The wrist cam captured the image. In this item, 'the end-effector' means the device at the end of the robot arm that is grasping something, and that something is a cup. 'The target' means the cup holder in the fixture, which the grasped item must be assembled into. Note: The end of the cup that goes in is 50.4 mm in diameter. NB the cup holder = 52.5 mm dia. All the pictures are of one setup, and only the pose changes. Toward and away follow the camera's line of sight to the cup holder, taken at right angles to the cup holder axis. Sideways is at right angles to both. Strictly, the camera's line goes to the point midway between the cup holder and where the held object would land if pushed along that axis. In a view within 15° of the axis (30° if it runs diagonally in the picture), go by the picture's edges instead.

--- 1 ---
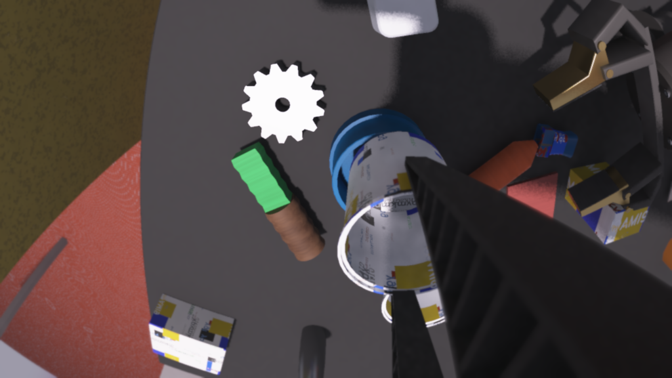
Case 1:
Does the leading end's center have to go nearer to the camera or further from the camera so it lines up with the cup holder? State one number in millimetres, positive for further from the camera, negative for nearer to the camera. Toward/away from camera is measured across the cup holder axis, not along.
4.2

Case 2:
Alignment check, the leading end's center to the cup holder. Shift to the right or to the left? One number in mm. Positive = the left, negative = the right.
7.1
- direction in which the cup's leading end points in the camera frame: [0.04, -0.58, 0.81]

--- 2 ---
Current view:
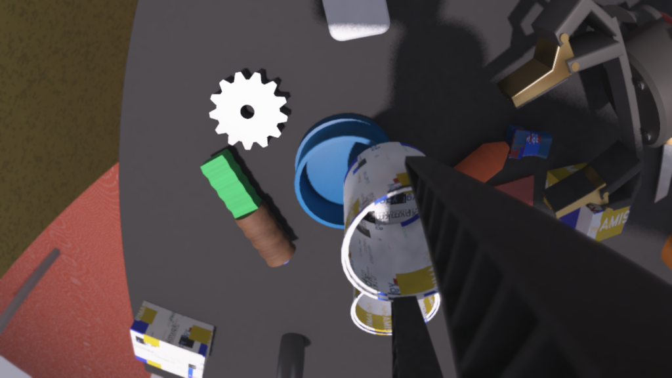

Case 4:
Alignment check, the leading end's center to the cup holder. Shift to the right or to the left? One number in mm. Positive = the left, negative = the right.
22.5
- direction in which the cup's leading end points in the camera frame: [-0.04, -0.48, 0.88]

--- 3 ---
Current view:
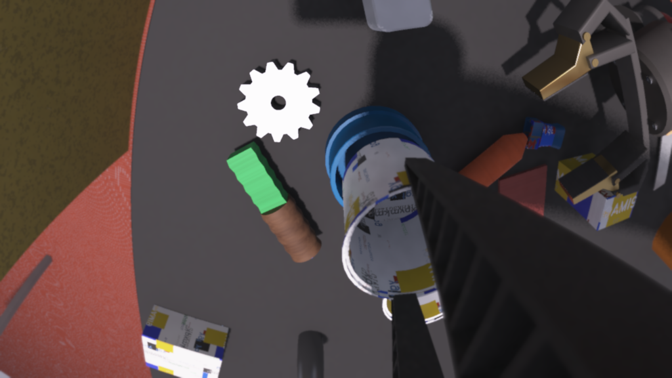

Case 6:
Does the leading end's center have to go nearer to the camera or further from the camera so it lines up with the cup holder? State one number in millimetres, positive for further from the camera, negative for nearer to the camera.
-1.2

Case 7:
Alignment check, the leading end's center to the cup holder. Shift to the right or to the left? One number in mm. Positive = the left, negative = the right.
2.1
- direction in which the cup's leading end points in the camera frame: [-0.05, -0.50, 0.86]

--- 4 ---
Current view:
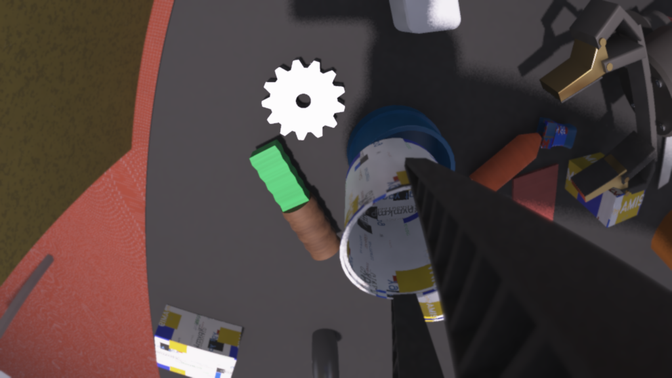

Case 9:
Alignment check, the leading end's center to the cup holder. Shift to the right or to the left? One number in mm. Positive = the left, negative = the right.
-9.0
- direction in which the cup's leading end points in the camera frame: [-0.01, -0.50, 0.86]

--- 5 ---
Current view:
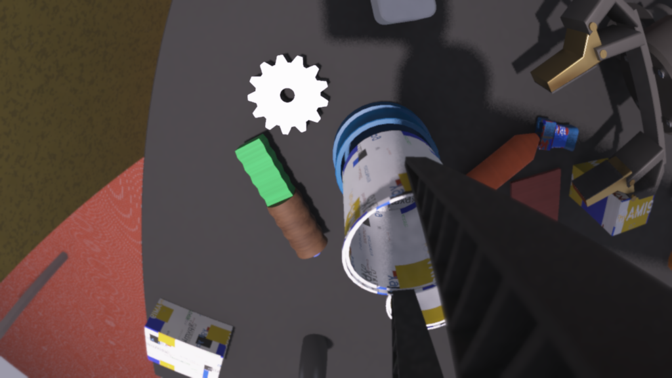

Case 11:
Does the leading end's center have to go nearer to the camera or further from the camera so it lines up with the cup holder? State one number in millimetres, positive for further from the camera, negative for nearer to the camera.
0.3

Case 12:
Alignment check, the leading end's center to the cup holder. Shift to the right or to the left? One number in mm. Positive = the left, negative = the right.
0.2
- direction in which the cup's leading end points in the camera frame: [-0.05, -0.59, 0.81]

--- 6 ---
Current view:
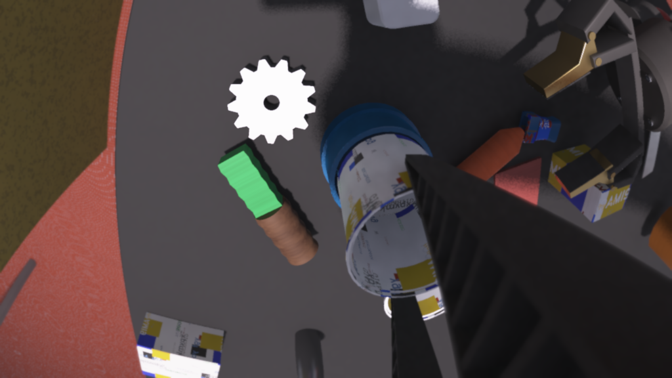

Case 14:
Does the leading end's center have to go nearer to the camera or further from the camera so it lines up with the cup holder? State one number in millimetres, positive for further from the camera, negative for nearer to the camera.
0.1

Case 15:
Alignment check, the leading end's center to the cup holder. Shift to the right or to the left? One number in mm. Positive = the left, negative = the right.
0.3
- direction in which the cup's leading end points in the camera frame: [-0.12, -0.54, 0.83]

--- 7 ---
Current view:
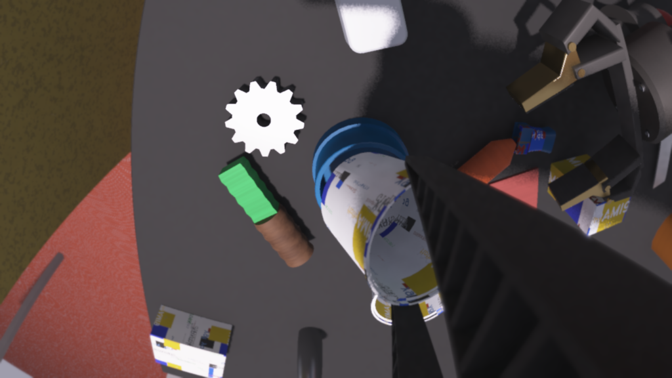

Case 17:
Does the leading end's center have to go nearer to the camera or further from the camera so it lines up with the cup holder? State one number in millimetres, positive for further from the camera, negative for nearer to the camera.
2.0

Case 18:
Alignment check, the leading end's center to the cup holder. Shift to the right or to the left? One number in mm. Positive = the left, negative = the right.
-1.3
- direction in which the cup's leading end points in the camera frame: [-0.39, -0.31, 0.87]
